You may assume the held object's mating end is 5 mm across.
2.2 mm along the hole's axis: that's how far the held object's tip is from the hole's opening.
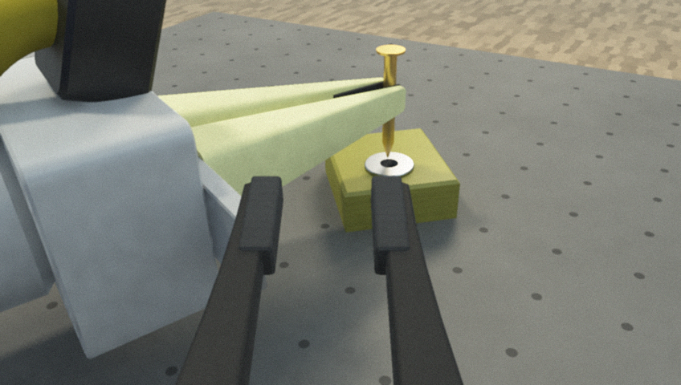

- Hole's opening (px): (389, 163)
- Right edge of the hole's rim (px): (398, 163)
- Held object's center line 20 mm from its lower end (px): (388, 114)
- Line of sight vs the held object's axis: 62 degrees
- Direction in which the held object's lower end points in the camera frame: [0.02, 0.85, 0.53]
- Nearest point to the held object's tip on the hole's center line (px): (389, 158)
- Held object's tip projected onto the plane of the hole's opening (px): (387, 161)
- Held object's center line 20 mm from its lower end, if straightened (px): (388, 114)
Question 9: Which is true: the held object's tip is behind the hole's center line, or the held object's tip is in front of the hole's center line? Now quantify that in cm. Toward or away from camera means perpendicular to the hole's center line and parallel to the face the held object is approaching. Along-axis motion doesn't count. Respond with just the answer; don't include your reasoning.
0.12 cm behind
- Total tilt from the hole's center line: 0 degrees
